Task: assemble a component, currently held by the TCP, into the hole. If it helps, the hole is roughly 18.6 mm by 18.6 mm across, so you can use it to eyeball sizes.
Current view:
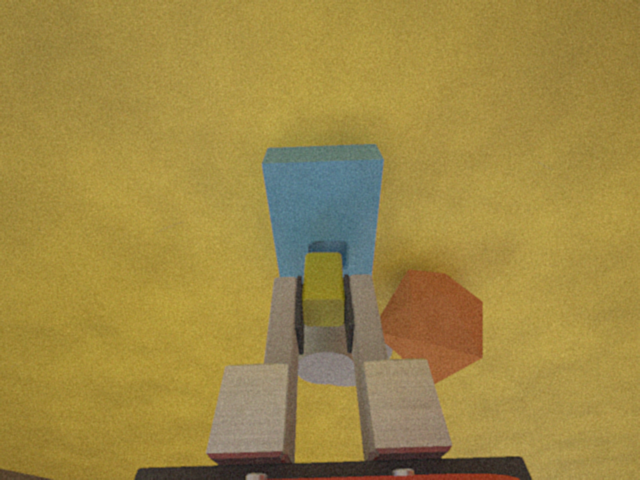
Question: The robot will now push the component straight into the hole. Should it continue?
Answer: Not yet. Move the component 3 mm right and 1 mm closer to the camera. Then slide it straight in.
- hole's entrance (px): (328, 256)
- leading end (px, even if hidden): (323, 265)
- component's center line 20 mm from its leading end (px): (323, 295)
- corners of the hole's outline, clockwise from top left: (309, 243), (347, 241), (346, 269), (311, 270)
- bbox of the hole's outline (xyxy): [309, 241, 347, 270]
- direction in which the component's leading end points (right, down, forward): [0.01, -0.58, 0.81]
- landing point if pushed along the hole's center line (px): (323, 258)
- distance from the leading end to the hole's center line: 3 mm
